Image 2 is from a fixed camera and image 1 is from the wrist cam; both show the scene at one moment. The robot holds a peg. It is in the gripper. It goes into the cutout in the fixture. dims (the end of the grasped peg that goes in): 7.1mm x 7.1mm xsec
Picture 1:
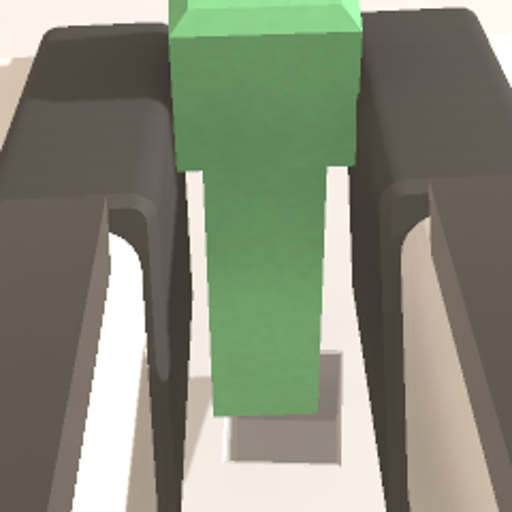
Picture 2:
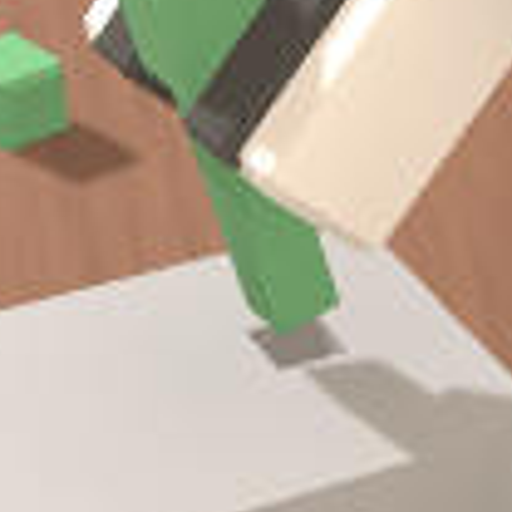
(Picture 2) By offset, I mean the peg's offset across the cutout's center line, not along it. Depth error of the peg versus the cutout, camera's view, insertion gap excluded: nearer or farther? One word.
nearer
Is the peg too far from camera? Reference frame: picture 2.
No
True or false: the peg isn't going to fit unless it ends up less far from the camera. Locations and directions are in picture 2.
False
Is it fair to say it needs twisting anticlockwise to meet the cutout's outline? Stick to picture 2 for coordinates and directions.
No
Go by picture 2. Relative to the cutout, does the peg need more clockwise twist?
Yes.
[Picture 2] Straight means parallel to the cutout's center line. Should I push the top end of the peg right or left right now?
Right
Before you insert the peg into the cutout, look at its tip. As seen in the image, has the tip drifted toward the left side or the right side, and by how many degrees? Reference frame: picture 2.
The right side, 13 degrees
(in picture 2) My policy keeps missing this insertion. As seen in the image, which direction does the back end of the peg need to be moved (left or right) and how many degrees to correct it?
Right, 13 degrees
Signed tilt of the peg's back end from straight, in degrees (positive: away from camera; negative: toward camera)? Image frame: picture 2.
-5°
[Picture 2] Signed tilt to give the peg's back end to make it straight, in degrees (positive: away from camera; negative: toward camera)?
+5°
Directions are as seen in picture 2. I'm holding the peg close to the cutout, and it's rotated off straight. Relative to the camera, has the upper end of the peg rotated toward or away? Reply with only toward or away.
toward
